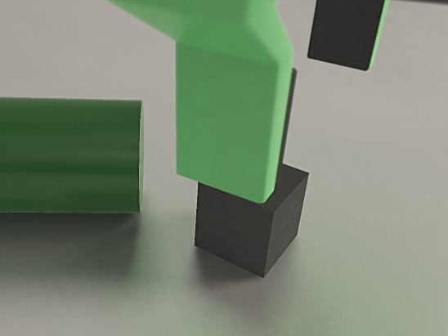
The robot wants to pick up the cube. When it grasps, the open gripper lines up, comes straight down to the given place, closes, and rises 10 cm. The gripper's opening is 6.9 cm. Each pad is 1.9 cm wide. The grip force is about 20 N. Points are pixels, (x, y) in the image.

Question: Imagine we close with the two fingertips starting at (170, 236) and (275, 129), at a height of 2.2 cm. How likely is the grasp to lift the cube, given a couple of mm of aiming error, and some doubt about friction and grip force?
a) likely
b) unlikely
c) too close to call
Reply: c
